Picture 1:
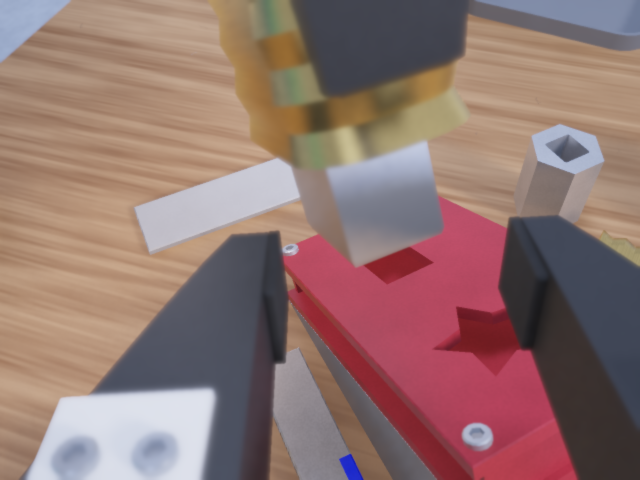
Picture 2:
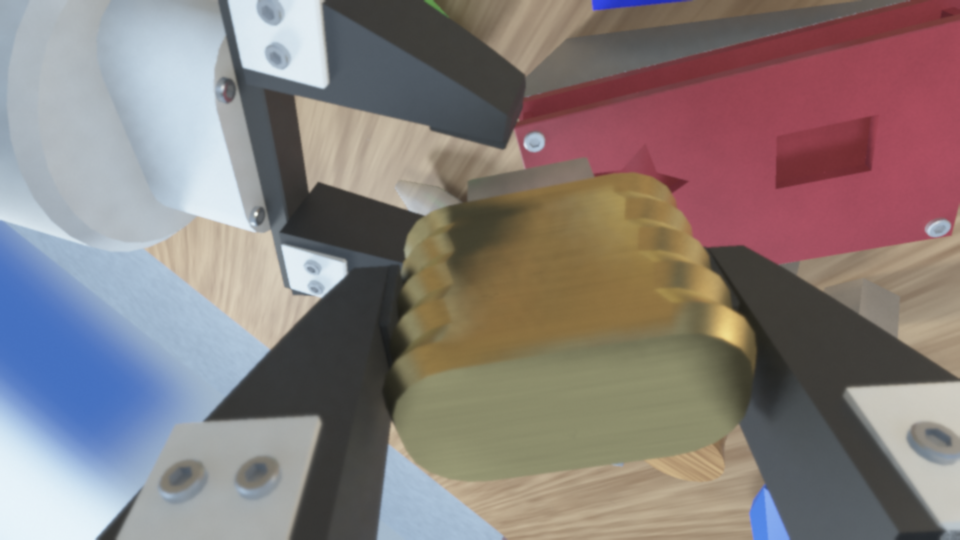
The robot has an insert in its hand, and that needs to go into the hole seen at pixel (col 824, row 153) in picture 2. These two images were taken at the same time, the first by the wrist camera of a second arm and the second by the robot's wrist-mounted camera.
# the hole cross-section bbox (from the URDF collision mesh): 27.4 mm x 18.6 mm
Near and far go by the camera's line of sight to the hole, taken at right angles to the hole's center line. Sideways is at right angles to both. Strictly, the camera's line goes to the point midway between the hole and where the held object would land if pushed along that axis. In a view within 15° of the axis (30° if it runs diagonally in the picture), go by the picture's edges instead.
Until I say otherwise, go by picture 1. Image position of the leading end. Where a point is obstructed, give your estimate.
(371, 230)
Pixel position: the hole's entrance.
(390, 258)
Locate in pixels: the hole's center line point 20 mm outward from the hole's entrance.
(379, 208)
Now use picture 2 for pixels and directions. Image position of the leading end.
(531, 200)
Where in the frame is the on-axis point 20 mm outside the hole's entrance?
(854, 186)
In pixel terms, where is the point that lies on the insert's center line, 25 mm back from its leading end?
(544, 269)
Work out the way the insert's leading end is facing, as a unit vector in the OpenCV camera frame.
[-0.02, -0.60, 0.80]
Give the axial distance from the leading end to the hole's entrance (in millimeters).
57.9
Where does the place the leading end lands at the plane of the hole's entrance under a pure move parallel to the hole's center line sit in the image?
(532, 100)
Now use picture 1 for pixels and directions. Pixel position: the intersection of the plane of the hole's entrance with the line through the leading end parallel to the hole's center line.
(424, 459)
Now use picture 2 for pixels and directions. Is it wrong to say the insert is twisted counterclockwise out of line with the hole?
Yes
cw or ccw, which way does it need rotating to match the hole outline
ccw
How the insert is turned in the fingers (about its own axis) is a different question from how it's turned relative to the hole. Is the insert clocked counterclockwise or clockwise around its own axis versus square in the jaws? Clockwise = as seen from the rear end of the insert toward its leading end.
Counterclockwise
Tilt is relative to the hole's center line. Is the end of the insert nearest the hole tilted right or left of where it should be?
left
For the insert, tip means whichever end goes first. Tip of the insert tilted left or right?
Left
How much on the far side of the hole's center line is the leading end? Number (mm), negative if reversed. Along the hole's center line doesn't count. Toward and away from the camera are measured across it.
-62.1
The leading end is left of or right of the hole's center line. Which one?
Left
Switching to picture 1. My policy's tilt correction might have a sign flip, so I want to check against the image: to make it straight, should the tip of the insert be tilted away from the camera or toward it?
The tip should be tilted away from the camera.
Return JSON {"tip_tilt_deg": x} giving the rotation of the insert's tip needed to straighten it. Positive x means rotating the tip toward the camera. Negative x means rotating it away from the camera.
{"tip_tilt_deg": -5.2}
